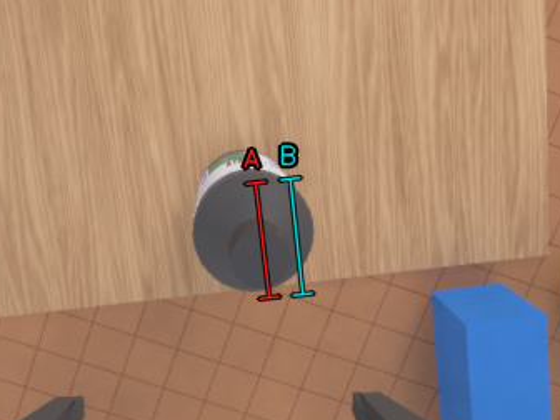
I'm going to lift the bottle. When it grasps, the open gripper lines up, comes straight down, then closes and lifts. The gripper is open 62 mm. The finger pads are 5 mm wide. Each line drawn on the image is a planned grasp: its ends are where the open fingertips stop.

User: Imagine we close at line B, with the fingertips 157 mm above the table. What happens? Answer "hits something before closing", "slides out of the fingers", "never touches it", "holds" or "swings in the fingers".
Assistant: slides out of the fingers
